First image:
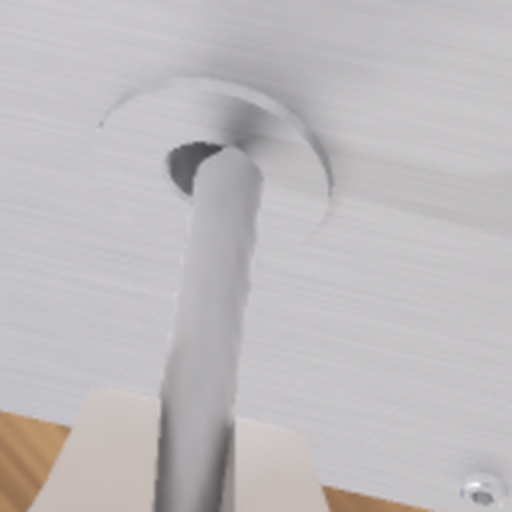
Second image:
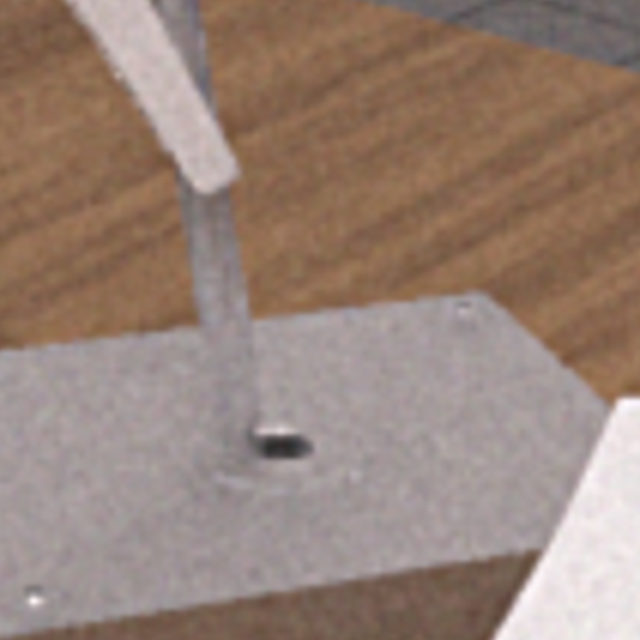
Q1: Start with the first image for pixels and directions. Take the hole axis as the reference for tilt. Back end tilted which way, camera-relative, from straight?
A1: Toward the camera.

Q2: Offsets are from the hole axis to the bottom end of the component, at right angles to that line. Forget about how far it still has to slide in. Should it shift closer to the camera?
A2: No

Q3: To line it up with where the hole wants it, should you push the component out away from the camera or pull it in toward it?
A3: Push out

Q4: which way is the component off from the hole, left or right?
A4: right

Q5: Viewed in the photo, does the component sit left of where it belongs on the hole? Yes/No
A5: No

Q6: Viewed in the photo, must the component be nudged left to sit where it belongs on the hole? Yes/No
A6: Yes

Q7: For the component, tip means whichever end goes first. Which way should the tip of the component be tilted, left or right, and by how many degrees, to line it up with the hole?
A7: Right, 5 degrees

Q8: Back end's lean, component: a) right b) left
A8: a
